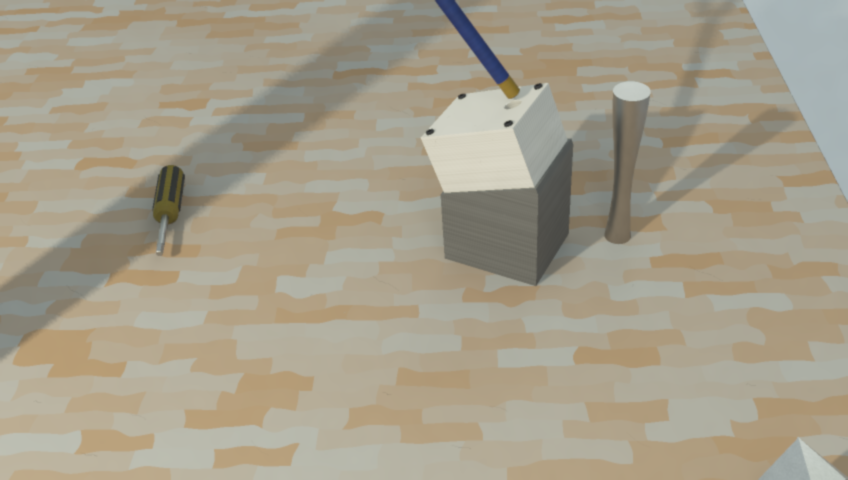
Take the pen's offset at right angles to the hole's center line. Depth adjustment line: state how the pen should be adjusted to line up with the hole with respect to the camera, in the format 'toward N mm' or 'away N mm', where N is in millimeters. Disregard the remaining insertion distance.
toward 4 mm
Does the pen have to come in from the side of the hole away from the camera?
Yes
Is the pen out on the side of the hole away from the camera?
Yes
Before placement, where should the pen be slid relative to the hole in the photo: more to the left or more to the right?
It should be slid more to the left.
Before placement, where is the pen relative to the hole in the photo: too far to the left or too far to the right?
It's too far to the right.
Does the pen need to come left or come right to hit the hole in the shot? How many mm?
Left, 4 mm
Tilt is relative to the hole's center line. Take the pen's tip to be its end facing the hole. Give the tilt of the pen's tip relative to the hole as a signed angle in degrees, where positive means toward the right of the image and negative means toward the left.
+15°
